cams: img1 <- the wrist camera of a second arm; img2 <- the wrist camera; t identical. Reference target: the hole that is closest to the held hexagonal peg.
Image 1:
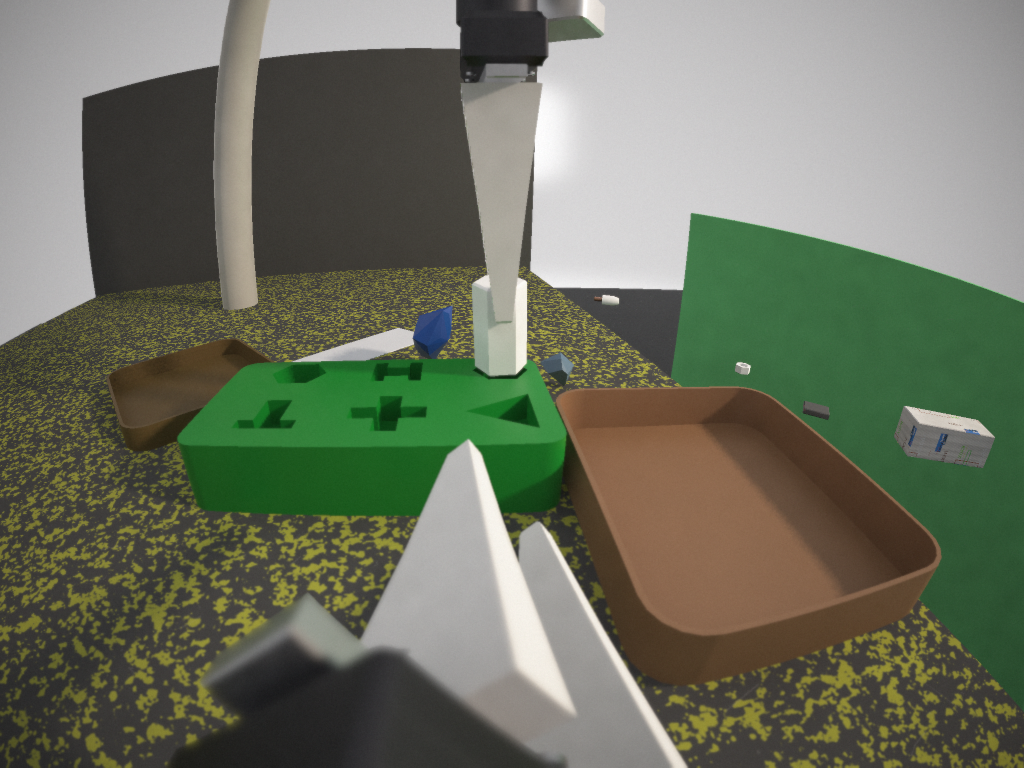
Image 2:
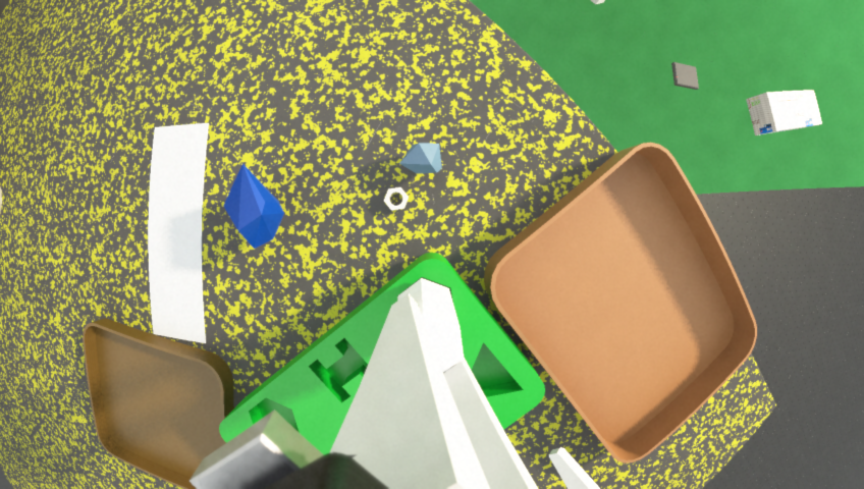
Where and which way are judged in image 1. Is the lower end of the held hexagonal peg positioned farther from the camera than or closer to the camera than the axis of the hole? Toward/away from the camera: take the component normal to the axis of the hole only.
Farther

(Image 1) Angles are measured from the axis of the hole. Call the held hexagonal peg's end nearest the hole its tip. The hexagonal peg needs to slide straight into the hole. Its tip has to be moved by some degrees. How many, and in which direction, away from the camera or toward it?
6.7 degrees, toward the camera.

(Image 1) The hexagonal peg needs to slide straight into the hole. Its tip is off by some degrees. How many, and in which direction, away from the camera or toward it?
6.7 degrees, away from the camera.

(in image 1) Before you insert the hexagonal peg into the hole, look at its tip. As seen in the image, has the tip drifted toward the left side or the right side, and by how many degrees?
The right side, 2.2 degrees

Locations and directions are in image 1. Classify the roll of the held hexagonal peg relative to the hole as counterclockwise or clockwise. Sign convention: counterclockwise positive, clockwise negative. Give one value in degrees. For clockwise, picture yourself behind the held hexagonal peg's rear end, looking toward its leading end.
-0.8
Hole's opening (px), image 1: (500, 369)
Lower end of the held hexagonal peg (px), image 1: (500, 366)
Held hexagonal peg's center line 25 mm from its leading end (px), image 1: (500, 327)
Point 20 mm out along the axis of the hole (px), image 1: (501, 338)
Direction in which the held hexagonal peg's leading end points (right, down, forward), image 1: [0.01, 0.87, 0.49]
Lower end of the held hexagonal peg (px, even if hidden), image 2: (425, 305)
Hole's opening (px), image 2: (426, 306)
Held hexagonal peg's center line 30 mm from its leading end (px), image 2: (427, 327)
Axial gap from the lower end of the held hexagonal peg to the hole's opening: 1.9 mm
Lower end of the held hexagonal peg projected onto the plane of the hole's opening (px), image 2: (425, 304)
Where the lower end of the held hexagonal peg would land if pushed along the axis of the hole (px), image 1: (500, 369)

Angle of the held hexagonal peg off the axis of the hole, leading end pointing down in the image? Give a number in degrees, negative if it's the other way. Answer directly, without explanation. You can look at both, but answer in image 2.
-6.8

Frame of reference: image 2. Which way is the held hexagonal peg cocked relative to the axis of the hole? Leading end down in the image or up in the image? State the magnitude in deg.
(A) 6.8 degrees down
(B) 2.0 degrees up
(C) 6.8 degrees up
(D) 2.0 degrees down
C
